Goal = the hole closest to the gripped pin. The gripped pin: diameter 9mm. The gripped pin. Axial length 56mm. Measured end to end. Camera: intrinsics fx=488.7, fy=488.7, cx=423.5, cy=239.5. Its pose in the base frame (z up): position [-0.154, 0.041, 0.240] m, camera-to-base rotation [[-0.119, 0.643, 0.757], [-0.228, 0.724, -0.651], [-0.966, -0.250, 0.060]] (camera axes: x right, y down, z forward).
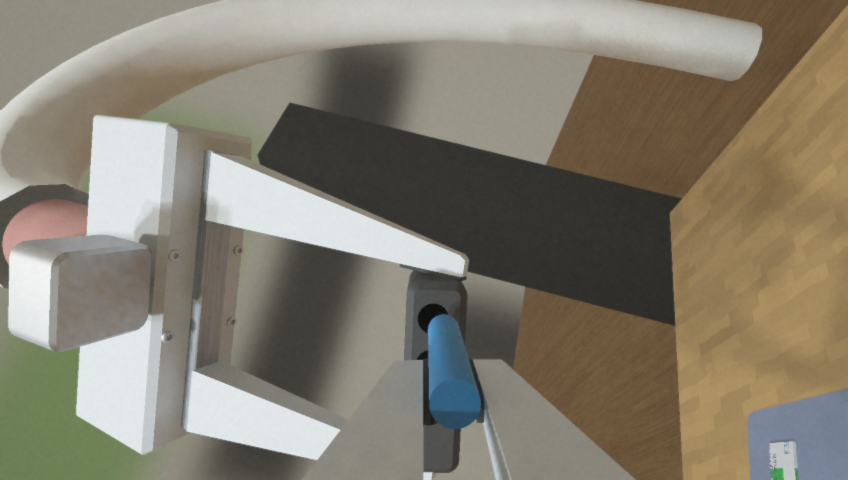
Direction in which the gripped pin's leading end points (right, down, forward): [0.00, -0.05, 1.00]
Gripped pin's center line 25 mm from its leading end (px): (447, 354)
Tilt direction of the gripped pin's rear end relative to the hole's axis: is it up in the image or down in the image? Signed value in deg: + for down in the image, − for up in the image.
-1
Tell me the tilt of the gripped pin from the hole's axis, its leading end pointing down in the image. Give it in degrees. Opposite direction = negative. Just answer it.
1
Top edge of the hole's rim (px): (433, 303)
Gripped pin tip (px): (443, 329)
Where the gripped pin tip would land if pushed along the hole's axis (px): (442, 324)
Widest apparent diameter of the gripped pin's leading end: 31 px
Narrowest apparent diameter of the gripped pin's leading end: 31 px
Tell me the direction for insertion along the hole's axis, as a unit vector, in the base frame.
[0.71, -0.70, 0.08]
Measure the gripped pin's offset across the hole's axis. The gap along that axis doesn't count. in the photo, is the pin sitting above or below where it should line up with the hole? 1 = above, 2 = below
2
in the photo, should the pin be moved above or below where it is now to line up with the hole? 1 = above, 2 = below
1
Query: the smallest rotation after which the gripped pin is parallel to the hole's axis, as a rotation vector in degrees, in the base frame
[-1, -1, -1]
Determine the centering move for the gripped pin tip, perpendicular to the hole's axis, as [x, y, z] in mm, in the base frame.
[-0.8, -0.4, 3.2]
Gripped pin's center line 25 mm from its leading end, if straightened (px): (448, 356)
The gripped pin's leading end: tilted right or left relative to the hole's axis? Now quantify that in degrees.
1 degree right
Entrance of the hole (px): (433, 318)
